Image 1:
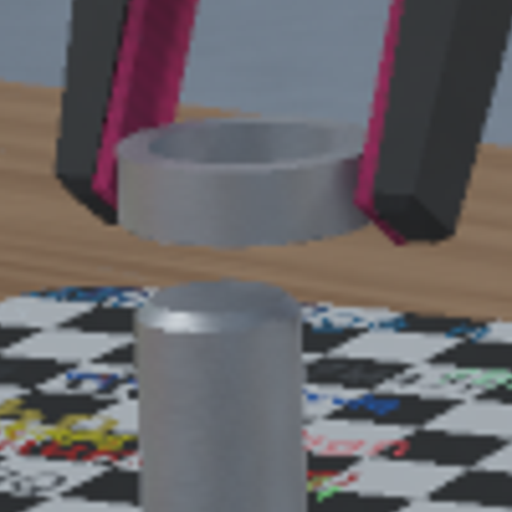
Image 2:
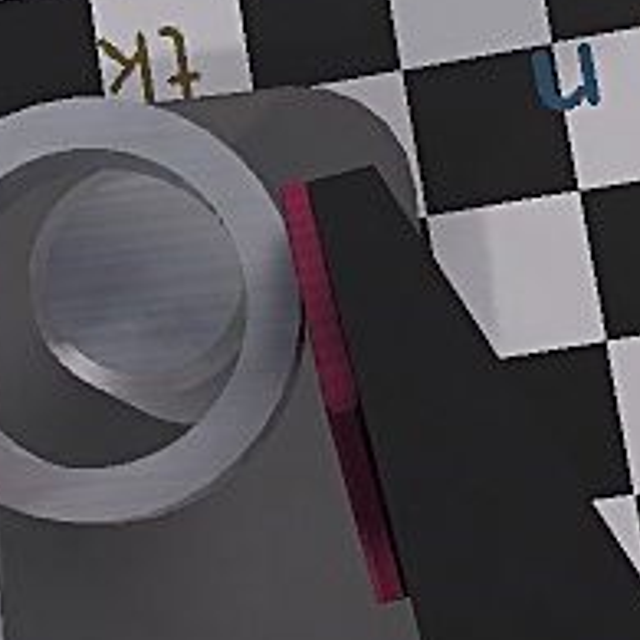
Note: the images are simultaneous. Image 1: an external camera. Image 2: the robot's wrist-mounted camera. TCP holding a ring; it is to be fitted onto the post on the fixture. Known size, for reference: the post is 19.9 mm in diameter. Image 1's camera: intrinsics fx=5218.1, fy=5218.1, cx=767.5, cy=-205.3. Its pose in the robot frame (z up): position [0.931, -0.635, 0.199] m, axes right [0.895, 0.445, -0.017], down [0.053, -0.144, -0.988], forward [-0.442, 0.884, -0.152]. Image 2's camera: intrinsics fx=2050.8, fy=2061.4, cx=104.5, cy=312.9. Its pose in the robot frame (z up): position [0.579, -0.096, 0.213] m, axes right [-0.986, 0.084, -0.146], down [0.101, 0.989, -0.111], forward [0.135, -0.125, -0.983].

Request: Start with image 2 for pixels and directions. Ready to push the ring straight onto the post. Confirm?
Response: Not yet. Move the ring 2 mm right and 5 mm toward the top of the picture. Then guide it straight on.
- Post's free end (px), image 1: (217, 297)
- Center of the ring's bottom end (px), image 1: (251, 217)
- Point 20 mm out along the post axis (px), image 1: (212, 133)
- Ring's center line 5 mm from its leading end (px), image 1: (250, 176)
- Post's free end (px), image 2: (142, 275)
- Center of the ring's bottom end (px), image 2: (104, 320)
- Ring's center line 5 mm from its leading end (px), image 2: (95, 313)
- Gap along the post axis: 9 mm
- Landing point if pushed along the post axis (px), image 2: (120, 332)
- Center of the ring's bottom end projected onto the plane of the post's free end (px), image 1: (253, 290)

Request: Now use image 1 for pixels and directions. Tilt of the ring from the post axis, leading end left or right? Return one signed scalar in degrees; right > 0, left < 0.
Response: 0

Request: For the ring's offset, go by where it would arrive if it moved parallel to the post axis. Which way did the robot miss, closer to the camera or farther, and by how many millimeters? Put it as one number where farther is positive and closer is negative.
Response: +3 mm
